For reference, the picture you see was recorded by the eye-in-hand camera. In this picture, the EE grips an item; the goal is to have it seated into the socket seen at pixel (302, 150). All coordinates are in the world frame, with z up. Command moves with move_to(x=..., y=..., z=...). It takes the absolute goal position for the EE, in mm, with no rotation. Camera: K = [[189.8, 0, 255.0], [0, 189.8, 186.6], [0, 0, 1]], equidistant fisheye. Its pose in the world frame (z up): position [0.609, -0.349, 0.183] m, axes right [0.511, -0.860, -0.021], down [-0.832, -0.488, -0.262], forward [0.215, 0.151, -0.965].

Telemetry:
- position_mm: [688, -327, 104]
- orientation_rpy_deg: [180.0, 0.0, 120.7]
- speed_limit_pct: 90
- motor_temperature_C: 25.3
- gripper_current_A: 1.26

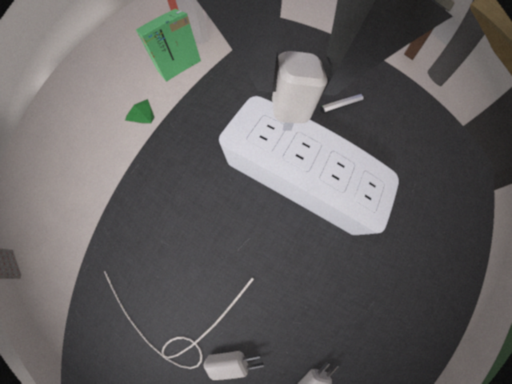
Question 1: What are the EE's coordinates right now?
[688, -327, 104]
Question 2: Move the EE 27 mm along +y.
move_to(x=688, y=-300, z=104)
